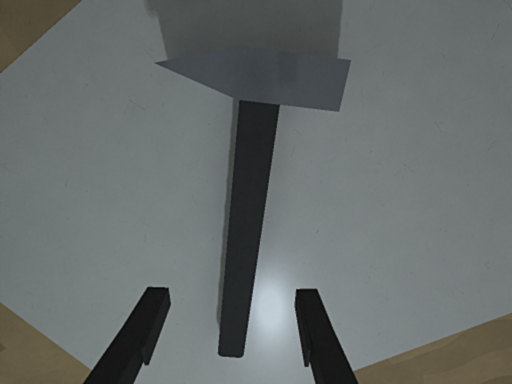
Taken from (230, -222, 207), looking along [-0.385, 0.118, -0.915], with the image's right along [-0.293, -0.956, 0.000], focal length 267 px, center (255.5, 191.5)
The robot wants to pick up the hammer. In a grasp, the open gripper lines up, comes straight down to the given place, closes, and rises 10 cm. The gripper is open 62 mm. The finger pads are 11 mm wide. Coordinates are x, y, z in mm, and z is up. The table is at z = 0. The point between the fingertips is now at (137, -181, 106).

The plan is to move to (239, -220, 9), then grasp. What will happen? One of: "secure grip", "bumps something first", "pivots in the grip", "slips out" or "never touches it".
bumps something first

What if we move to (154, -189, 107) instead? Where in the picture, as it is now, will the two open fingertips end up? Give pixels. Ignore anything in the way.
(169, 266) and (303, 268)

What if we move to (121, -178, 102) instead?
(179, 312) and (295, 314)
